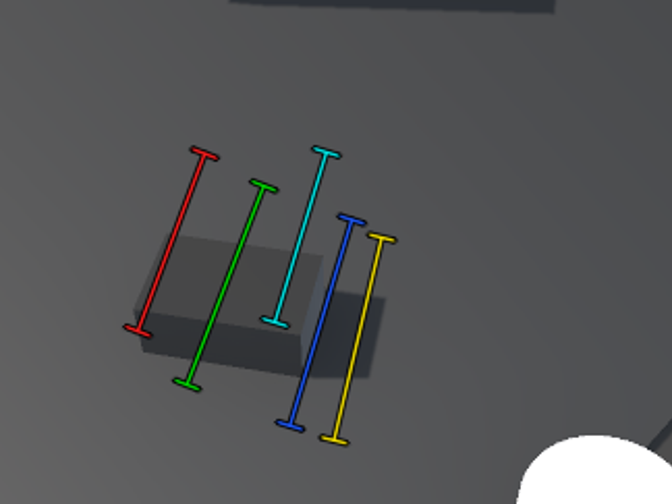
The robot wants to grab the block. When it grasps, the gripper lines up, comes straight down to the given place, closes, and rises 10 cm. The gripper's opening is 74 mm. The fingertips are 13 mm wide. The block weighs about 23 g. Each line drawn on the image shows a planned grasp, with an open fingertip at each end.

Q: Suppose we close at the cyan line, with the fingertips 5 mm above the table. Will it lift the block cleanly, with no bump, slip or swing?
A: No
